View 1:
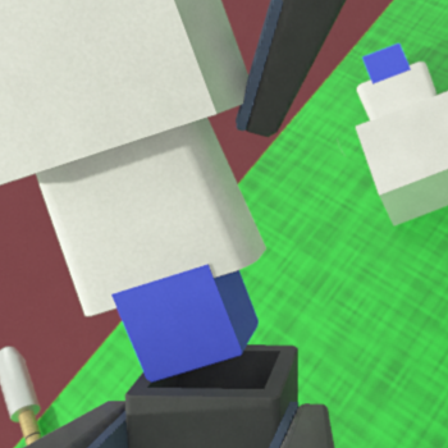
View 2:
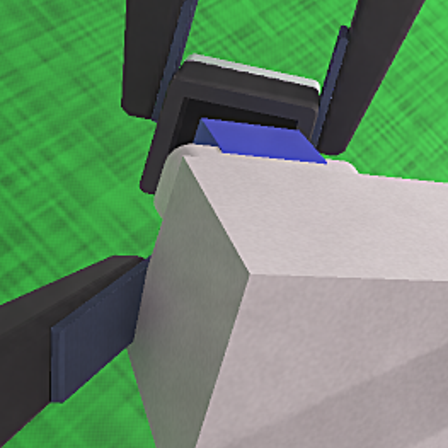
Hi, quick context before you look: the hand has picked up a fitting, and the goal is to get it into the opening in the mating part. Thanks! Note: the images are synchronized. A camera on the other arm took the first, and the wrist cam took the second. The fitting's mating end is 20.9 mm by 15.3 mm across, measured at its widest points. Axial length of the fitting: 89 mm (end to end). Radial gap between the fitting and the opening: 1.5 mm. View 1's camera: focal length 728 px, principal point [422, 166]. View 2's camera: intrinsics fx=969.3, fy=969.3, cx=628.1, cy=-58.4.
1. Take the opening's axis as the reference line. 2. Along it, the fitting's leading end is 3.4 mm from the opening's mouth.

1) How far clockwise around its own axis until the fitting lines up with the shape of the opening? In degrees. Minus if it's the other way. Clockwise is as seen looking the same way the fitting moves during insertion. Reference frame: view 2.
-1
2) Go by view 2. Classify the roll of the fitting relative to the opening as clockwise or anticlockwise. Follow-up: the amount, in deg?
1° clockwise
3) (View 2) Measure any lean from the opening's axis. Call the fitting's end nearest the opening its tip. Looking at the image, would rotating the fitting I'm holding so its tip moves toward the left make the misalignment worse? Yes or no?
Yes
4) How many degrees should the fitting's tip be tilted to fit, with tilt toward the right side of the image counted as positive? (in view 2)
19°
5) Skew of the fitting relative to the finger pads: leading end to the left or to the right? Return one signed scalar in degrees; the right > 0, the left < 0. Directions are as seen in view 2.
-35
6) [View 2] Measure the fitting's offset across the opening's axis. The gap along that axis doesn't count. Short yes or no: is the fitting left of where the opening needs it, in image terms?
No
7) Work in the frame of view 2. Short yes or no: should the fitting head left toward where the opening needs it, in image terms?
Yes
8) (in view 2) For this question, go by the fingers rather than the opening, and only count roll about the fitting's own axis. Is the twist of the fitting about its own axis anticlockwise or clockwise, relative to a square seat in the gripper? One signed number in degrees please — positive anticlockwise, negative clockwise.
-19
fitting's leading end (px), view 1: [206, 352]
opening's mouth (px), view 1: [217, 368]
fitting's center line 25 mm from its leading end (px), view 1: [164, 246]
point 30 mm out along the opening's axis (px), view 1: [213, 233]
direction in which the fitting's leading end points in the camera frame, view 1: [0.31, 0.94, 0.17]
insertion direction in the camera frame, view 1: [-0.02, 0.98, 0.18]
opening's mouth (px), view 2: [230, 149]
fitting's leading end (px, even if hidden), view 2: [239, 157]
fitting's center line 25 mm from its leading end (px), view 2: [271, 203]
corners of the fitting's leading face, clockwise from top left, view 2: [201, 118], [295, 130], [275, 193], [180, 185]
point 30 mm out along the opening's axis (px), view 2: [213, 197]
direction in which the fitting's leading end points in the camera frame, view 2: [-0.57, -0.18, 0.80]
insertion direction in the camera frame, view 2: [-0.29, -0.09, 0.95]
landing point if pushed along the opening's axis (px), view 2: [241, 152]
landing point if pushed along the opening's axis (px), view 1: [207, 367]
